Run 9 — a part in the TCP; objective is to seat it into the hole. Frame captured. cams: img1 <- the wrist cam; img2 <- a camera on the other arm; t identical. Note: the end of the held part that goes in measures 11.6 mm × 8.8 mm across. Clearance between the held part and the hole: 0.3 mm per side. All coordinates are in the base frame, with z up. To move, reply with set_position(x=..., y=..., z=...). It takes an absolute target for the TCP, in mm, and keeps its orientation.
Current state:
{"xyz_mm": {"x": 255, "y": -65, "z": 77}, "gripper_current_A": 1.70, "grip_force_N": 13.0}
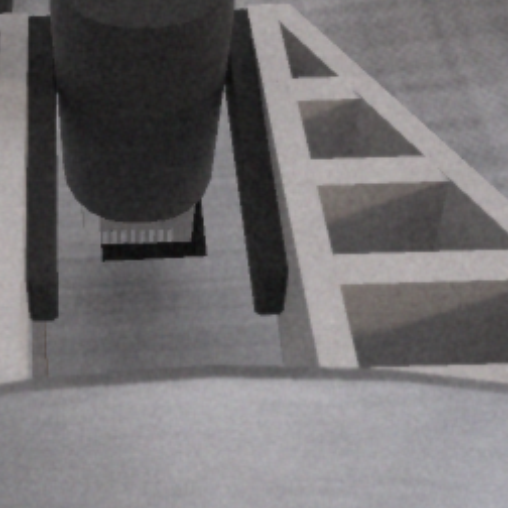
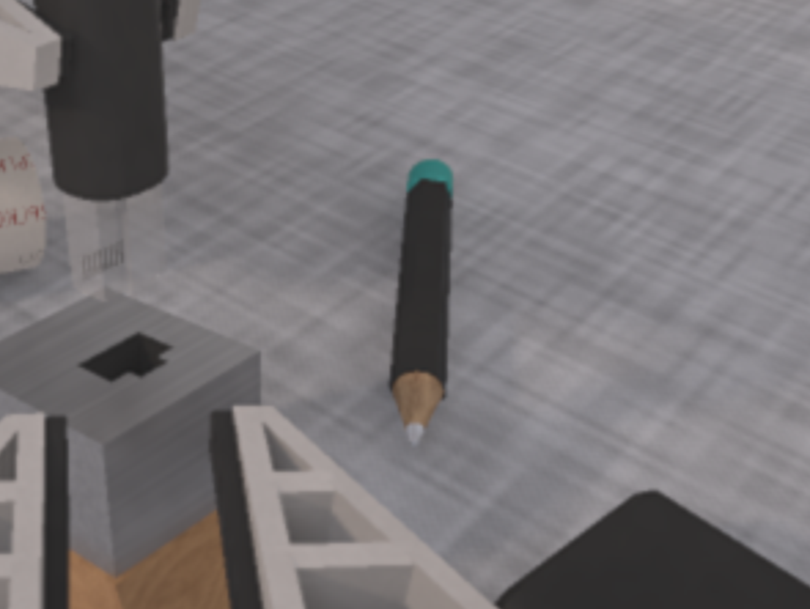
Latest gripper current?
1.70 A
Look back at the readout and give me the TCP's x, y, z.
{"x": 255, "y": -65, "z": 77}
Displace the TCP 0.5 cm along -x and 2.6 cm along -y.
set_position(x=250, y=-91, z=77)
